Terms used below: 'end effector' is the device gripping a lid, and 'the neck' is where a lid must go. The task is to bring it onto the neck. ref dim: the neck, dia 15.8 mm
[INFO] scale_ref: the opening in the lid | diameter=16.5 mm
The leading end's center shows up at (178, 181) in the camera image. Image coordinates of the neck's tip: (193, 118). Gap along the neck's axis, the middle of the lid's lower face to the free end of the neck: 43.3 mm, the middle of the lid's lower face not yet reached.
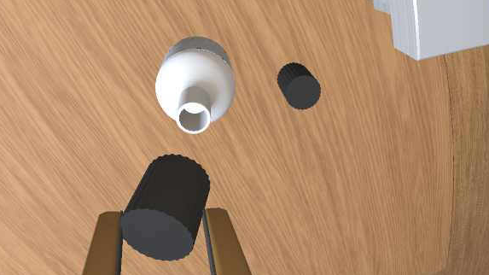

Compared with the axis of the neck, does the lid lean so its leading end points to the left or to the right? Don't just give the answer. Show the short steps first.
Leading end at (178, 181)
20 mm back along its center line: (160, 223)
If it were straight, that would be at (173, 222)
The difference has a component of 12.3 px to the left
At about 3.43 px/mm, that's 12.3 / 3.43 = 3.6 mm
Its tail end leans asin(3.6 / 20) = 10° that way, so its leading end points to the right
Final answer: right
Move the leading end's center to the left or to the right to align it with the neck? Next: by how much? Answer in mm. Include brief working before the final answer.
Leading end at (178, 181), neck at (193, 118)
Gap along the axis ≈ 43.3 mm
Pushed straight on, it lands at (184, 122)
Its miss has a component of 8.2 px to the left
Scale that way ≈ 2.23 px/mm
Offset = 8.2 / 2.23 = 3.7 mm
Final answer: 3.7 mm right
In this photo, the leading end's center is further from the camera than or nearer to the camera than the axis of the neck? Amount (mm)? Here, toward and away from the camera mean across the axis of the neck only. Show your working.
Leading end at (178, 181), neck at (193, 118)
Gap along the axis ≈ 43.3 mm
Pushed straight on, it lands at (184, 122)
Its miss has a component of 4.6 px further from the camera
Scale that way ≈ 1.99 px/mm
Offset = 4.6 / 1.99 = 2.3 mm
Final answer: 2.3 mm further
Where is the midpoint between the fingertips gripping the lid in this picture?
(163, 214)
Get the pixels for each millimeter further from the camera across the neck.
2.0
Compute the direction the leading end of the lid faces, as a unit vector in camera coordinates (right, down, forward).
[0.24, -0.52, 0.82]
